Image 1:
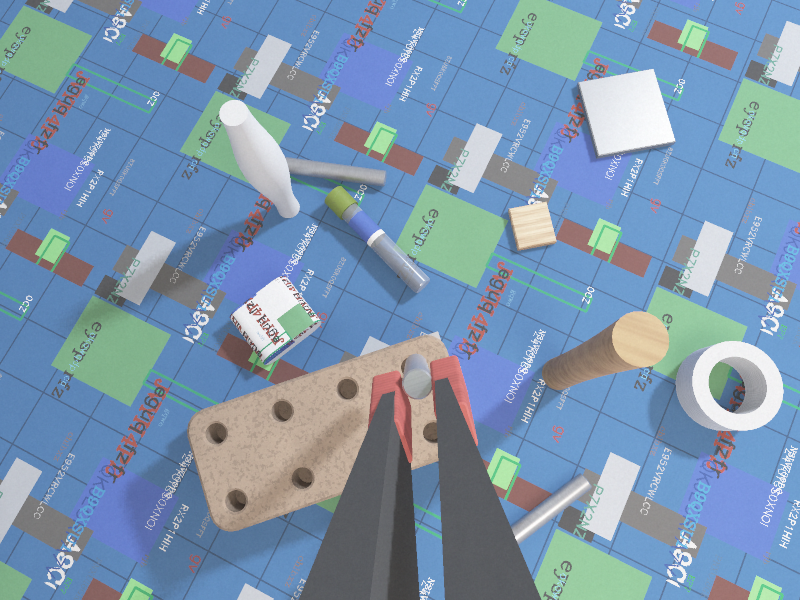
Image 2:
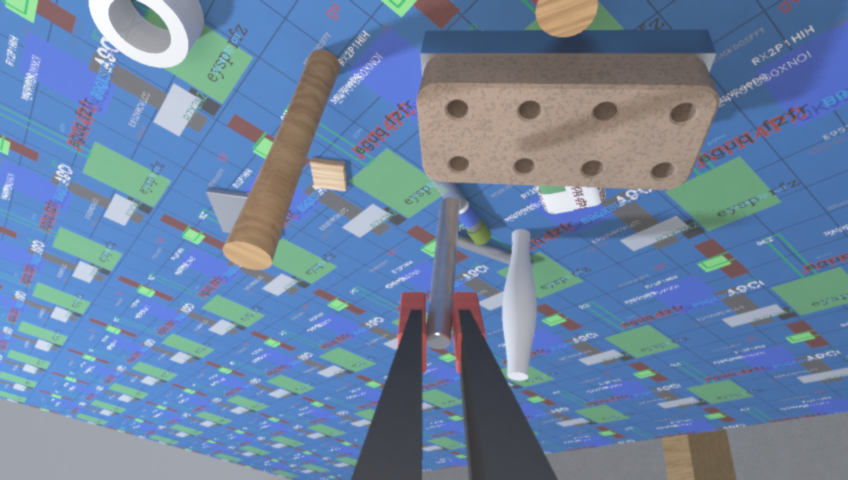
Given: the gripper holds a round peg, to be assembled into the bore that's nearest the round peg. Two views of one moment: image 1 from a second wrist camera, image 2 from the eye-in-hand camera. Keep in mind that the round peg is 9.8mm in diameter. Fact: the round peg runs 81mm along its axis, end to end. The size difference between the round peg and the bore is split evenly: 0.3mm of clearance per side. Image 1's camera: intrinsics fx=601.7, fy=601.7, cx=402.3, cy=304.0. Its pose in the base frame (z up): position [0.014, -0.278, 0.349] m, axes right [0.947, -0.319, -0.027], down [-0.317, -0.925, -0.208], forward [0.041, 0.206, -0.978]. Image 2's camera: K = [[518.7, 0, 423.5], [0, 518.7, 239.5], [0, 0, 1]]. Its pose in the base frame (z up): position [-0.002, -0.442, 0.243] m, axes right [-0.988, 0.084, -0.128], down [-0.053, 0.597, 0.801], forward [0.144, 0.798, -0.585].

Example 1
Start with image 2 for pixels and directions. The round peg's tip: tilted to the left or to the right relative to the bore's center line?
left
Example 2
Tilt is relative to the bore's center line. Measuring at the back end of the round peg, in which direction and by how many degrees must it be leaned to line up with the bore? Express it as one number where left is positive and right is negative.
+2°
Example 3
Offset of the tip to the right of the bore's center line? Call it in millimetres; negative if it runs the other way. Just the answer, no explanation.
-2
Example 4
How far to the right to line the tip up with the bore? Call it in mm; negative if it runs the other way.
2
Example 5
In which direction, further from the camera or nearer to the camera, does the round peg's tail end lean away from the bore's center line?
nearer
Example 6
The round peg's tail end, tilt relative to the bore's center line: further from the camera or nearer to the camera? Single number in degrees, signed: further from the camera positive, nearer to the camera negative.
-6
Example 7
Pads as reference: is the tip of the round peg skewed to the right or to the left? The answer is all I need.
right
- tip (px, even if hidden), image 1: [416, 364]
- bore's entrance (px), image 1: [411, 367]
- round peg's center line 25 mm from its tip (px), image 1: [416, 369]
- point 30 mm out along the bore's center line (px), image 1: [412, 365]
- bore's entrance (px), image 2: [459, 165]
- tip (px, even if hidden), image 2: [450, 204]
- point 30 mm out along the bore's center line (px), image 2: [453, 205]
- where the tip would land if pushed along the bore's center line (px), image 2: [455, 165]
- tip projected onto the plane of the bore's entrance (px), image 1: [414, 366]
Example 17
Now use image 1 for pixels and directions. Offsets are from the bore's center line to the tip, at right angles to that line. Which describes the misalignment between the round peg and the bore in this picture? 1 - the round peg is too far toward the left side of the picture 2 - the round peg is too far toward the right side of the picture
2
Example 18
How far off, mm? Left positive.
-2 mm
